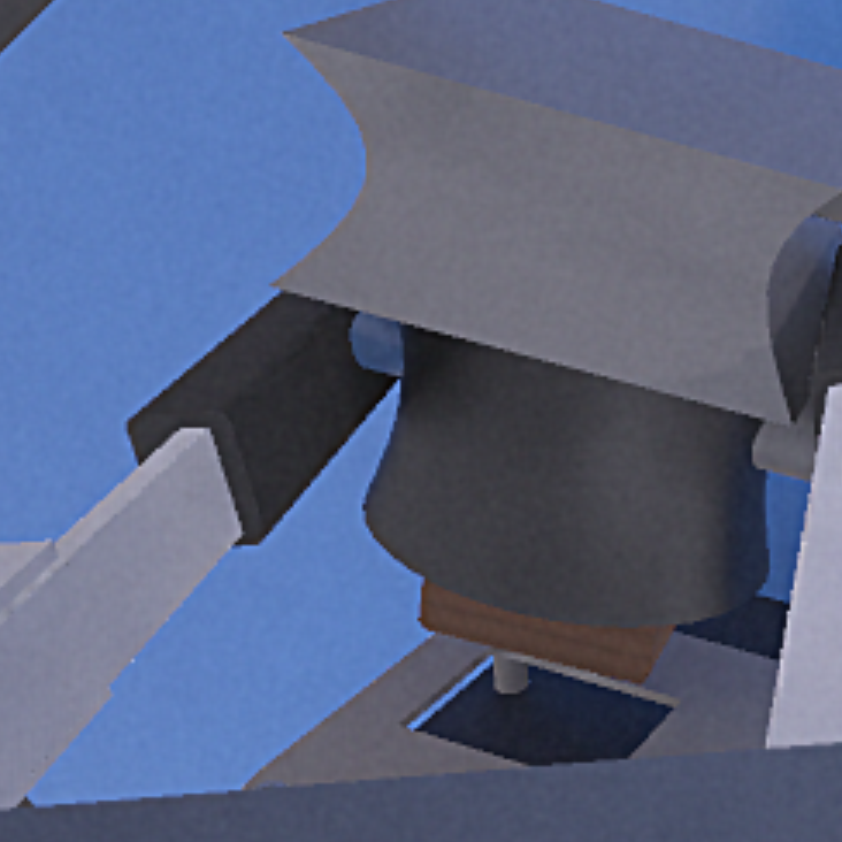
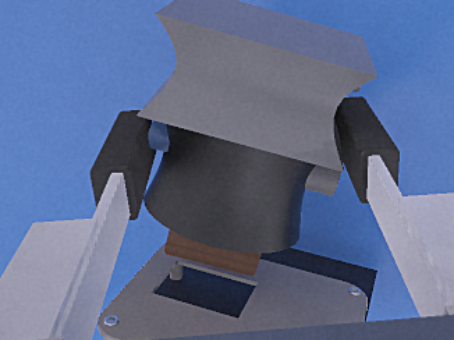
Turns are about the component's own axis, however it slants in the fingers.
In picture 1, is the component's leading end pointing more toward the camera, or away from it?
Away
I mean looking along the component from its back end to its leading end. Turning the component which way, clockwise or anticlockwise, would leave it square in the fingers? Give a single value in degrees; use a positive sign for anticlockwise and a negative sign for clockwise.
8
